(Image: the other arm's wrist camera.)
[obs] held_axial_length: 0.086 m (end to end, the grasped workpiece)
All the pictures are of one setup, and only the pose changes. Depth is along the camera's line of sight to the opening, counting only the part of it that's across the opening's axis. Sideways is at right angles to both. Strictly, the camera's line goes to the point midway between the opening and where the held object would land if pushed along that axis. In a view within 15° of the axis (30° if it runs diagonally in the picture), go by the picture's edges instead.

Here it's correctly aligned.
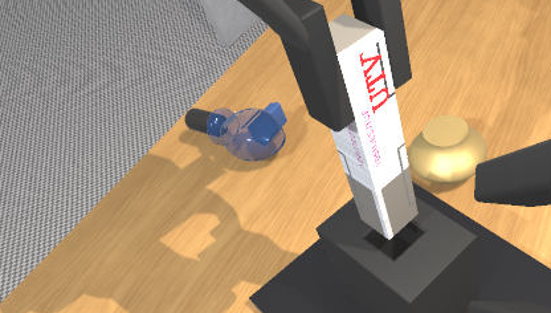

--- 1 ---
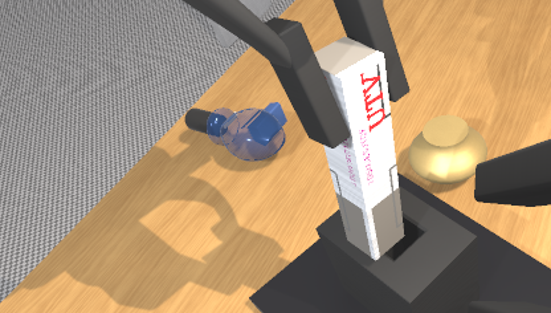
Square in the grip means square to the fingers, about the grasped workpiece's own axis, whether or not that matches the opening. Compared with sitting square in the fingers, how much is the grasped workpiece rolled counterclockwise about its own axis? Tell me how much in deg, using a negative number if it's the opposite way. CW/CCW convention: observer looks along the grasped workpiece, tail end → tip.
2
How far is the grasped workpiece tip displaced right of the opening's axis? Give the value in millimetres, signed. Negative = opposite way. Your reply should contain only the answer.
-8.3
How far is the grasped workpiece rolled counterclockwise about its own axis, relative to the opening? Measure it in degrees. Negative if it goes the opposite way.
2

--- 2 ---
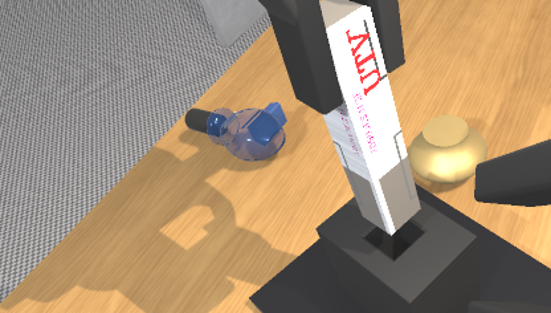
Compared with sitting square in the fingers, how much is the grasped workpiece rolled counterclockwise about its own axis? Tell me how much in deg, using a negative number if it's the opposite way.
0
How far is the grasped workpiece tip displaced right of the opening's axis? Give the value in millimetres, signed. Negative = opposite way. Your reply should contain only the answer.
1.3
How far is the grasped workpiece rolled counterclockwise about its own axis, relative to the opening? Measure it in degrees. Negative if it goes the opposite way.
0

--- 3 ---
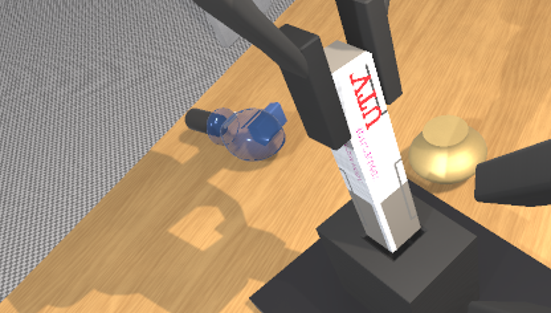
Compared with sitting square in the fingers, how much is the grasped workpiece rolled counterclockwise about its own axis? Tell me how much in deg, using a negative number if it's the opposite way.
-5
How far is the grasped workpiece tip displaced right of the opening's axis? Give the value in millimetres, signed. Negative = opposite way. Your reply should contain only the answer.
0.1
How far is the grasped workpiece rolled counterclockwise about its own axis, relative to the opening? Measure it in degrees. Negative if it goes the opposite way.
-1

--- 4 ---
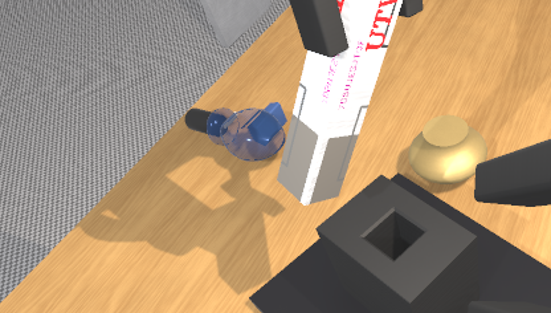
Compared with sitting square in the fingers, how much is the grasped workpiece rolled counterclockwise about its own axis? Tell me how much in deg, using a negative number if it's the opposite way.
-1
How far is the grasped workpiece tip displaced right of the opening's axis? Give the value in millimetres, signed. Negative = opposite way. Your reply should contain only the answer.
-28.0
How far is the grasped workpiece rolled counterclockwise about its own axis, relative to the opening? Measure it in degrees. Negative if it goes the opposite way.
0

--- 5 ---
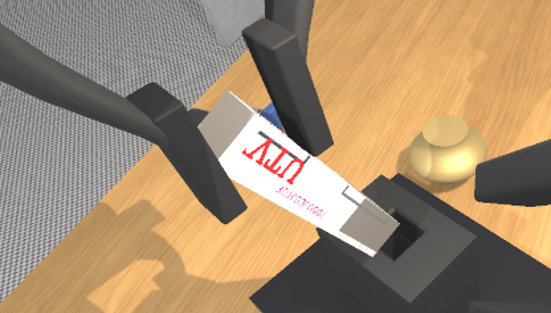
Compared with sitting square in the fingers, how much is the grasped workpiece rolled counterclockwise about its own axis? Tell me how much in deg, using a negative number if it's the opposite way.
-5
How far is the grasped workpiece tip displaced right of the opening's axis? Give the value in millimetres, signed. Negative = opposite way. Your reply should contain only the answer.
-8.2
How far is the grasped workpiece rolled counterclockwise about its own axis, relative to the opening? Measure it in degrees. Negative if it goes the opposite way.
-5
